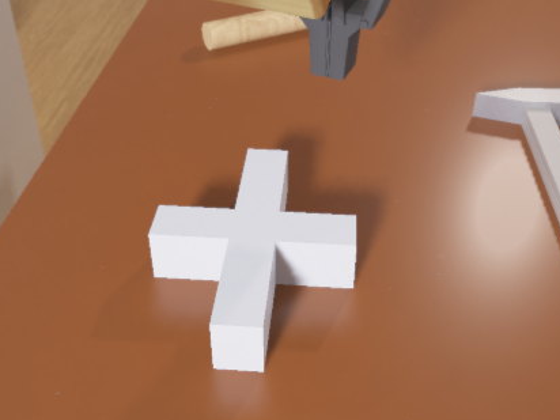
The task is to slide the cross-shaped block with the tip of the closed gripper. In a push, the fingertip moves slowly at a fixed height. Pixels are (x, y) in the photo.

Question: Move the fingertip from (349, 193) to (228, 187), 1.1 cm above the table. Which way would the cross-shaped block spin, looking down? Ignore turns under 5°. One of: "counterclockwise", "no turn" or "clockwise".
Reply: counterclockwise
